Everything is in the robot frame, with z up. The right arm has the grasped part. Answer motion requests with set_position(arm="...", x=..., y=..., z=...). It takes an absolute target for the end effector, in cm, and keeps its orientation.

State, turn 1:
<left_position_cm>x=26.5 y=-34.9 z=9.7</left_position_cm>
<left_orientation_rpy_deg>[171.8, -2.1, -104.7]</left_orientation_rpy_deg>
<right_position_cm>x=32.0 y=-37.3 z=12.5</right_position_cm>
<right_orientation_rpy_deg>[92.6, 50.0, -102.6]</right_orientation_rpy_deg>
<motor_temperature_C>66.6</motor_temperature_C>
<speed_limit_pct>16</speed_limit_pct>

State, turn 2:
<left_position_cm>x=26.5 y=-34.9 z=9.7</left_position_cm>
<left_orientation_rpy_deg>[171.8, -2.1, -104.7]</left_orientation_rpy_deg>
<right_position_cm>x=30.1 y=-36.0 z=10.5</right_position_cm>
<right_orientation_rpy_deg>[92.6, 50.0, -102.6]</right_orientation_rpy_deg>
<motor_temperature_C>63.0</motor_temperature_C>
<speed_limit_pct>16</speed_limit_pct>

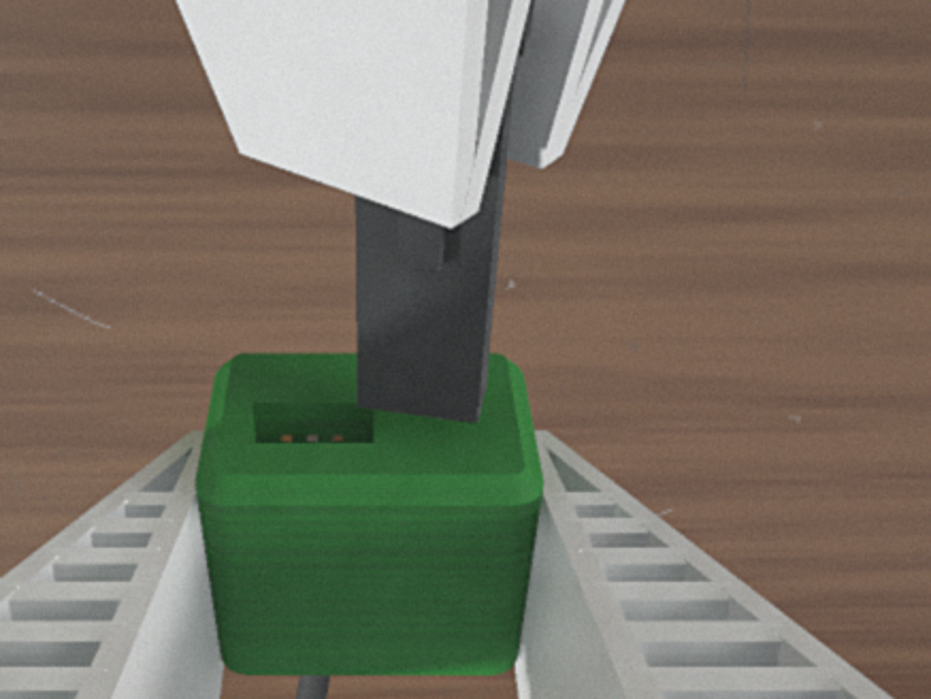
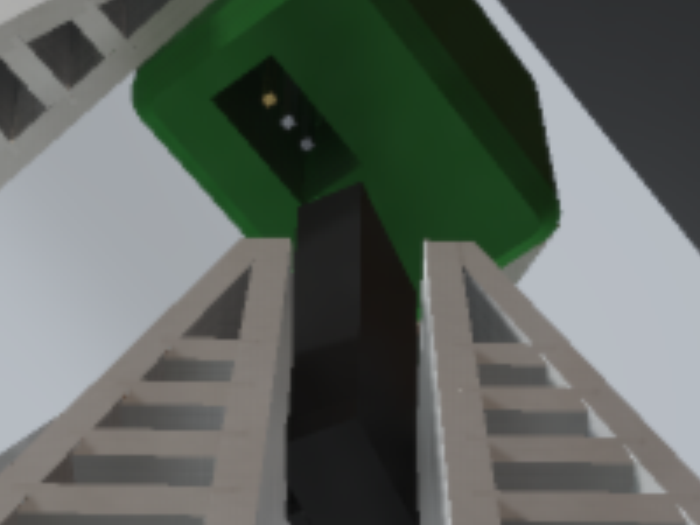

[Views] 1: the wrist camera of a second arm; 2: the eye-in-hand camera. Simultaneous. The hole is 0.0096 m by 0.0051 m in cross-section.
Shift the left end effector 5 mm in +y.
set_position(arm="left", x=26.5, y=-34.4, z=9.7)
